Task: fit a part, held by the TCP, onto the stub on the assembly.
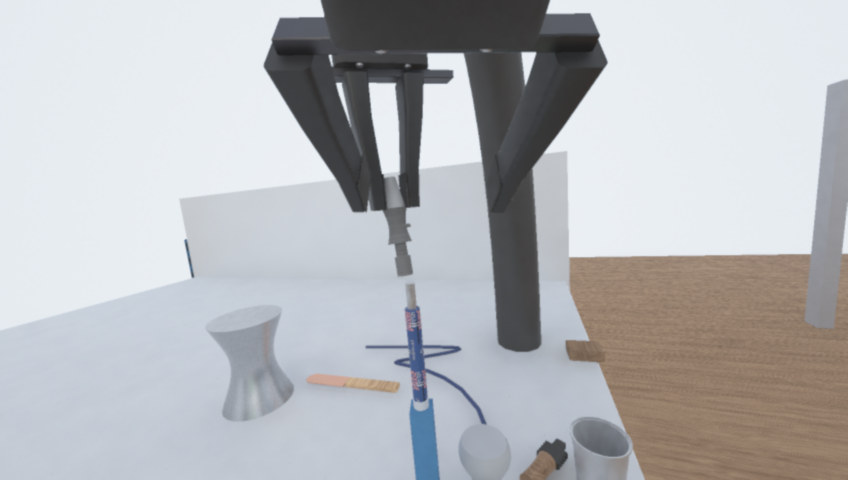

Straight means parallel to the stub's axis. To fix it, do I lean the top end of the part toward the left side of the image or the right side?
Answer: Right side
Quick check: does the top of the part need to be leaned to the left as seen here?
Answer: No.
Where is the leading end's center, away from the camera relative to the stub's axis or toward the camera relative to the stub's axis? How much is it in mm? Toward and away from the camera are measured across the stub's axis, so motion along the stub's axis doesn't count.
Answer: Can't tell exactly from this view: probably between 4.0 mm toward and 8.0 mm away. I'd look again from closer, or from another side.
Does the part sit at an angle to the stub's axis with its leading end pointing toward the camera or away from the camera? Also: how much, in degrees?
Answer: 9° toward
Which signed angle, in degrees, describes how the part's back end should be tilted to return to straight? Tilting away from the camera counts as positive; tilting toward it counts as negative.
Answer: -9°
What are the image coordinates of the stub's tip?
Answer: (409, 282)
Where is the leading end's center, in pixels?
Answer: (405, 275)
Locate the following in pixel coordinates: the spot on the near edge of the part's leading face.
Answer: (405, 275)
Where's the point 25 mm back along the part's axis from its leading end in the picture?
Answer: (400, 243)
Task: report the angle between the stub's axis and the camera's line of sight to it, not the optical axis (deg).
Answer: 74
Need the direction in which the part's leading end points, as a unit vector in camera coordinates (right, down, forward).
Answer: [0.16, 0.99, 0.00]
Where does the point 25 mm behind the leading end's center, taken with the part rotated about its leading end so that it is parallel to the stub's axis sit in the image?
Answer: (402, 243)
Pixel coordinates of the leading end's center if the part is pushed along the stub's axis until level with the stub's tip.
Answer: (406, 283)
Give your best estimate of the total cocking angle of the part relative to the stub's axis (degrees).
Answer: 9
